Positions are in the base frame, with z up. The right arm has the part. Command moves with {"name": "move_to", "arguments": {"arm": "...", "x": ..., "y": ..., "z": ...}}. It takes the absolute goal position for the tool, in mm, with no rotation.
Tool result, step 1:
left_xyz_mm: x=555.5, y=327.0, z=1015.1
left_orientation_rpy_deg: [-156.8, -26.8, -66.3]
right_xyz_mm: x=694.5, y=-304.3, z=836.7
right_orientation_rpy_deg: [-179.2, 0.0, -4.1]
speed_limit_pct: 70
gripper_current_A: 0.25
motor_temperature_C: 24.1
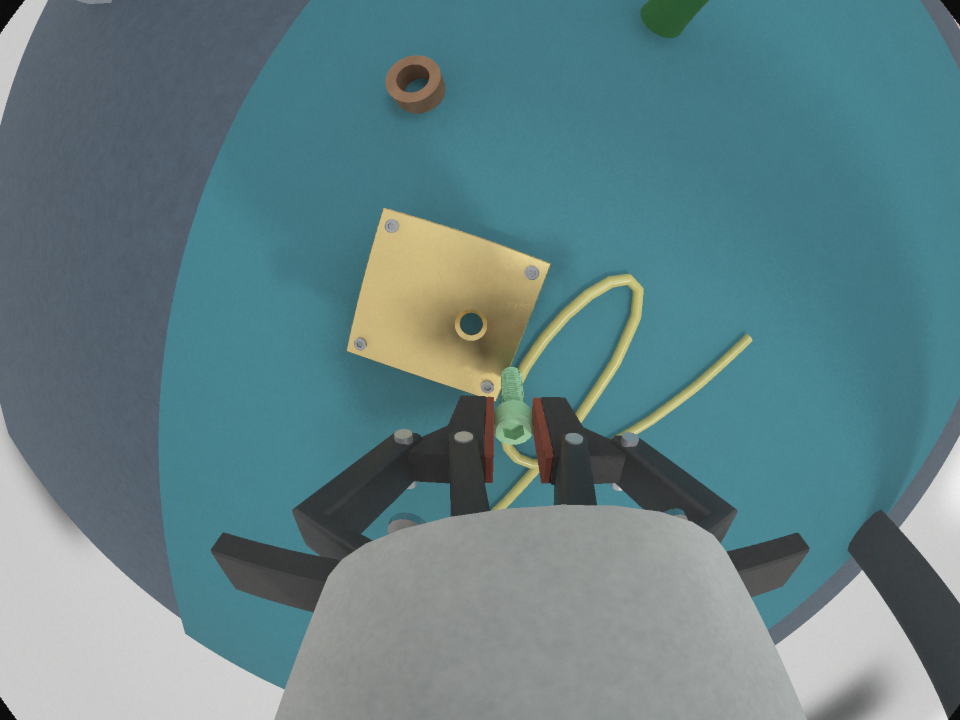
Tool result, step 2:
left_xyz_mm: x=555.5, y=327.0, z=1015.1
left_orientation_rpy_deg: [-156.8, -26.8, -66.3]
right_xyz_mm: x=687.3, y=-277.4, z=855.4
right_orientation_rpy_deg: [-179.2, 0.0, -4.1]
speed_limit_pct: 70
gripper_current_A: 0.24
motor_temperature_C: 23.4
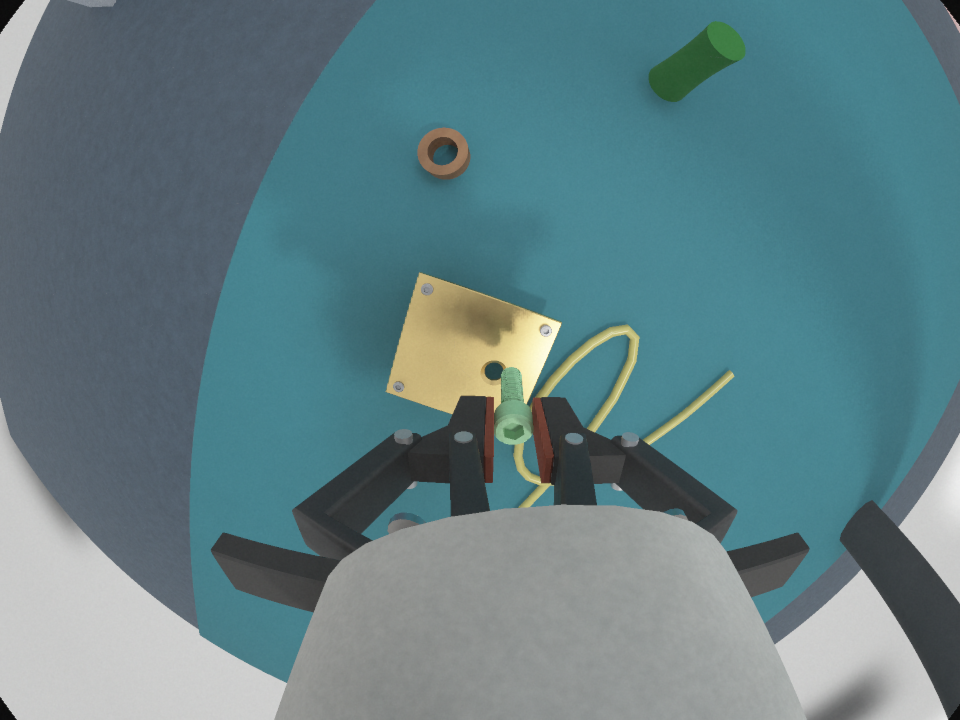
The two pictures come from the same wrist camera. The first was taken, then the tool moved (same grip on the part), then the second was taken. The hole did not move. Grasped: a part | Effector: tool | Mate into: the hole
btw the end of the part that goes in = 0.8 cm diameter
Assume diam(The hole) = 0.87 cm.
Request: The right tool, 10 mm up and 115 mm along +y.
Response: {"name": "move_to", "arguments": {"arm": "right", "x": 687.3, "y": -162.4, "z": 865.4}}
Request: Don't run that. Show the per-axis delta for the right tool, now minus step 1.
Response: x=-7.2, y=26.9, z=18.7
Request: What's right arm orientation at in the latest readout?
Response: [-179.2, 0.0, -4.1]
